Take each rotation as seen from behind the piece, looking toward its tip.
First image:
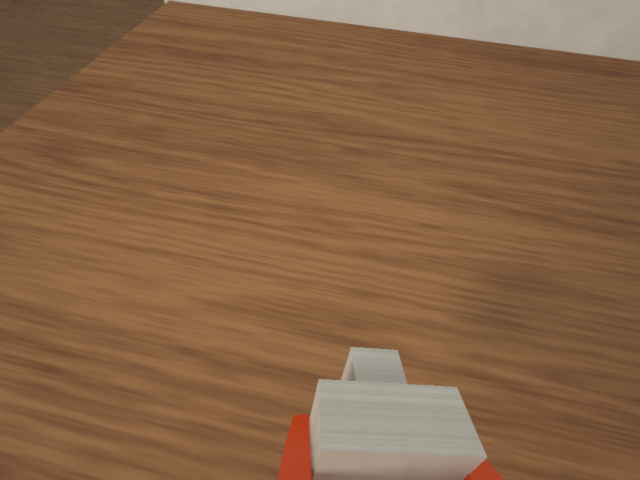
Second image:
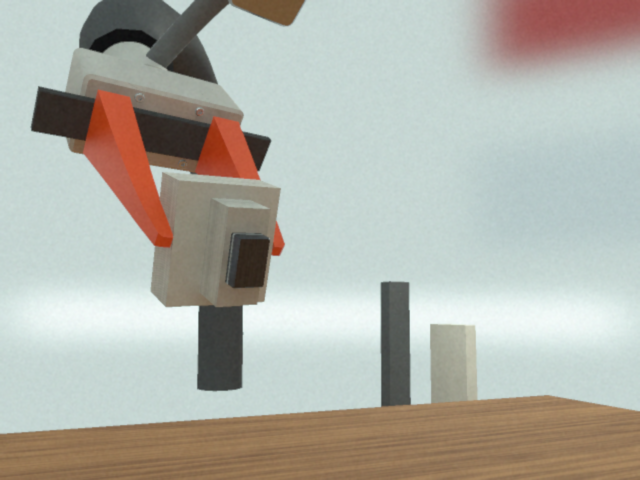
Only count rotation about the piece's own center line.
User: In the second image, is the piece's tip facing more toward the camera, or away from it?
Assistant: toward
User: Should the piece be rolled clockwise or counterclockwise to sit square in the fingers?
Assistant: counterclockwise
